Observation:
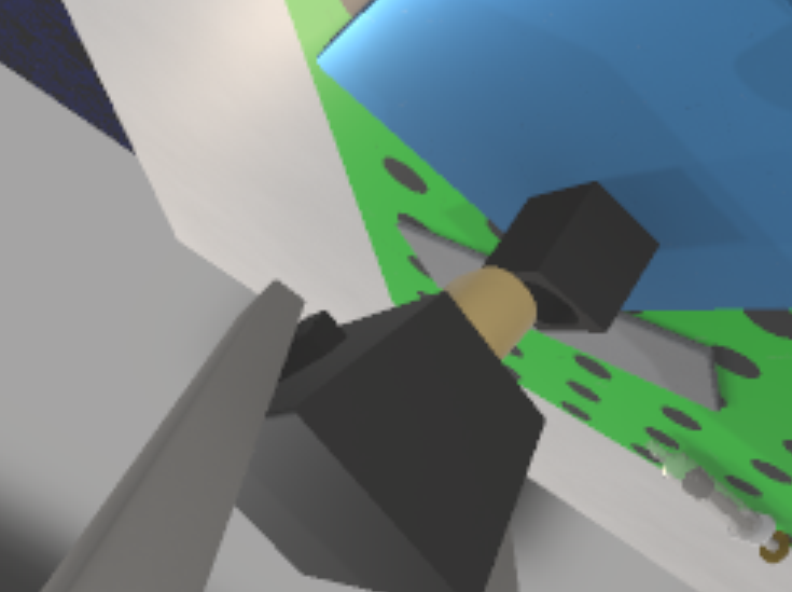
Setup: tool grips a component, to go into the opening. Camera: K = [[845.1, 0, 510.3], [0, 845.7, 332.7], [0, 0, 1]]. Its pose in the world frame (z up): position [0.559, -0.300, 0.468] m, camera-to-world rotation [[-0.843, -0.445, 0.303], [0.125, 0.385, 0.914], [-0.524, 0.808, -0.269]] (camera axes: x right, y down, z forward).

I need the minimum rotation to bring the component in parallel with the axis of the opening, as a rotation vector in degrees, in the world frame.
[-18, -2, 0]

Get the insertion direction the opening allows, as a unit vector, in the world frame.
[0.00, 0.00, -1.00]

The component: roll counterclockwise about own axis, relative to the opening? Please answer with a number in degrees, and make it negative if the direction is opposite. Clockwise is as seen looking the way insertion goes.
0

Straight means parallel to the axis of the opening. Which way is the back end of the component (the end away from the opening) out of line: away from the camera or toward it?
Toward it

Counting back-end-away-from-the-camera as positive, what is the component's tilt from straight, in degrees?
-16 degrees

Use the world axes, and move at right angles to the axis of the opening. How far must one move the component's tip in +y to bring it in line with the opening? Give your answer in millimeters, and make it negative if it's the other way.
33.0

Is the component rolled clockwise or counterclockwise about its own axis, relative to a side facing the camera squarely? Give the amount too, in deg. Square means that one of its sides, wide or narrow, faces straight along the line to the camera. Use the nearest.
18 degrees clockwise

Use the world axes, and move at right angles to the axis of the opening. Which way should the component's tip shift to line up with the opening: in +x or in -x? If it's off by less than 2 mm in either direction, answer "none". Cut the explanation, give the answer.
+x

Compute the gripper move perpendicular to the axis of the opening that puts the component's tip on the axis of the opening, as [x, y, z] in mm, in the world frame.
[4.4, 33.0, 0.0]

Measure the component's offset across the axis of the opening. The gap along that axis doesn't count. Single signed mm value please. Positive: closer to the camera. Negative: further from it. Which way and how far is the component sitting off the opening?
32.7

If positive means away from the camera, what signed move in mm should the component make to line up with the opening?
+32.7 mm

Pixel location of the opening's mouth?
(537, 303)

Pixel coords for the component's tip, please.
(494, 299)

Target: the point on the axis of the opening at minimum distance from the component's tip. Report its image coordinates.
(499, 362)

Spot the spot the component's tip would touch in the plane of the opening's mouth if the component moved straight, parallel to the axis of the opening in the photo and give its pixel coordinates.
(541, 228)

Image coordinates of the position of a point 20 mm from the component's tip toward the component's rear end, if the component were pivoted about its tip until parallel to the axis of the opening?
(422, 408)
